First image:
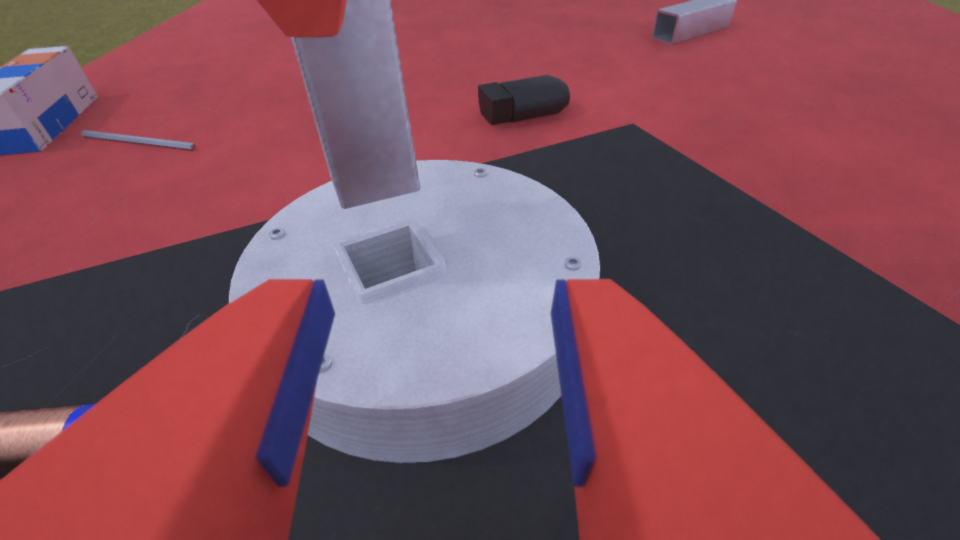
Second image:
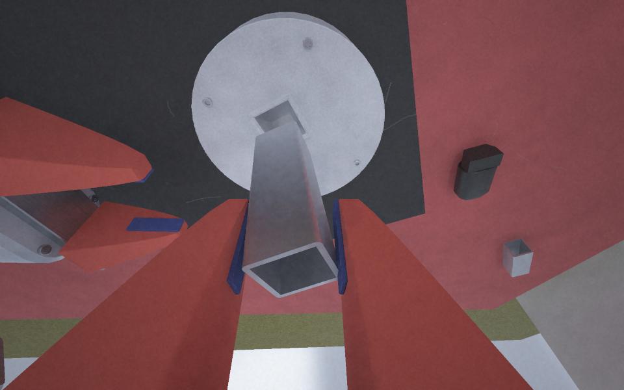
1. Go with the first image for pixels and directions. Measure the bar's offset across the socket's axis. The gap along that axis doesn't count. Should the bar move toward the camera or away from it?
toward

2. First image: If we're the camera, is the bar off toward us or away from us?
away from us

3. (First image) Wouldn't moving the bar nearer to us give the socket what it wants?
Yes

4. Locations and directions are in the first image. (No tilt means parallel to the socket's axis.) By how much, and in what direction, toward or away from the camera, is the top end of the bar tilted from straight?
5.8° away from the camera

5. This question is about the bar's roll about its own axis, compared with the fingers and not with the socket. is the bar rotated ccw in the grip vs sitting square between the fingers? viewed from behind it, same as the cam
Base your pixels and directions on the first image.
yes

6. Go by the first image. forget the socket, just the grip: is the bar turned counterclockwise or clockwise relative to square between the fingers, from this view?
counterclockwise

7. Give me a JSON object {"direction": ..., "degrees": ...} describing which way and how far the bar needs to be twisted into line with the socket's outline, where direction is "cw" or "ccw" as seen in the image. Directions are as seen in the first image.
{"direction": "ccw", "degrees": 5.4}

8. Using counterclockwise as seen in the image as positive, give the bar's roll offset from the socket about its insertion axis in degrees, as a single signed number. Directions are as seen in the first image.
-5.4
